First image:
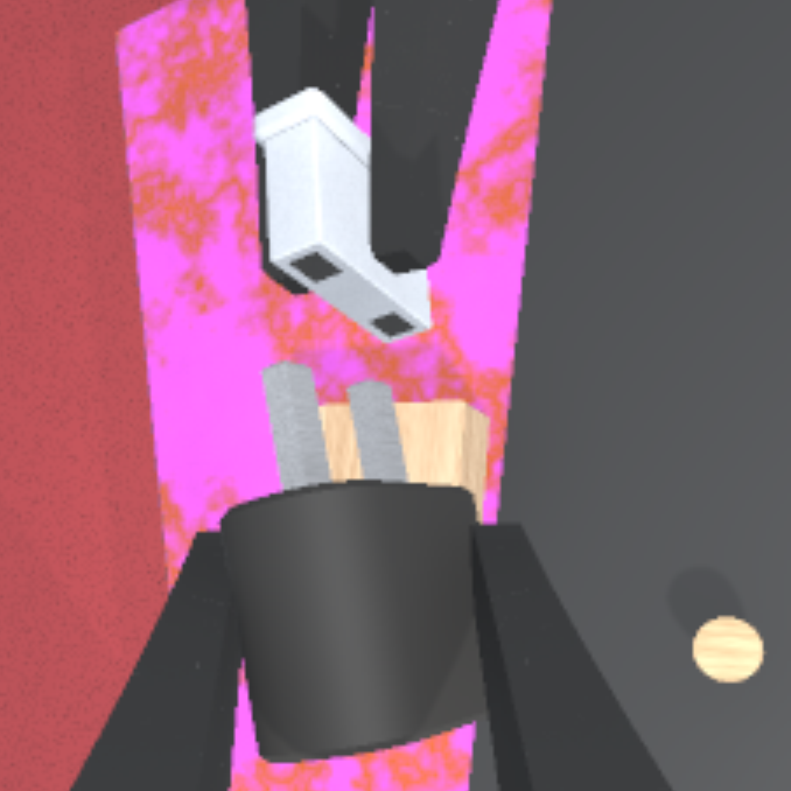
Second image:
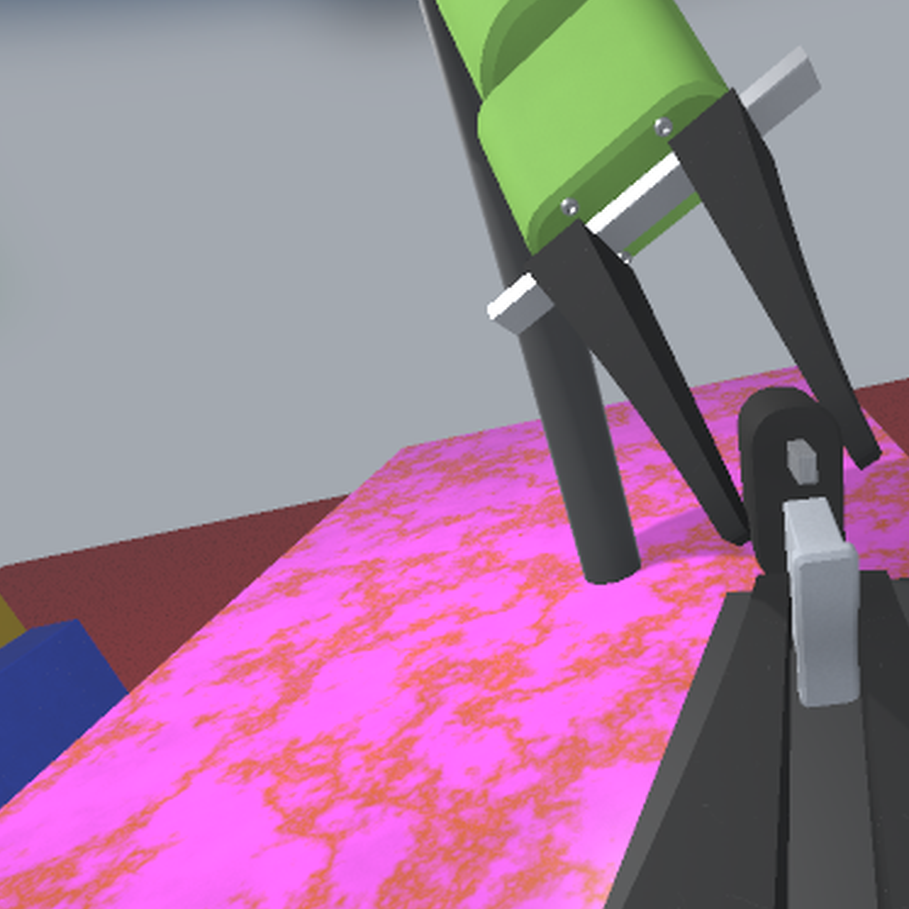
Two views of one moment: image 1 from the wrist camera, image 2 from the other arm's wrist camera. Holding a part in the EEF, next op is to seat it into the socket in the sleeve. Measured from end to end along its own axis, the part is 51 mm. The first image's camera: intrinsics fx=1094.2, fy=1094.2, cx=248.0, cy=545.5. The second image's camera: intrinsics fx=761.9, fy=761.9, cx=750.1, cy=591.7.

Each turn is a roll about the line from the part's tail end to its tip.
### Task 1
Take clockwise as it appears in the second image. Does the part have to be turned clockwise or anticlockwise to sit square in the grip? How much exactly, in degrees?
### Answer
31.0° anticlockwise
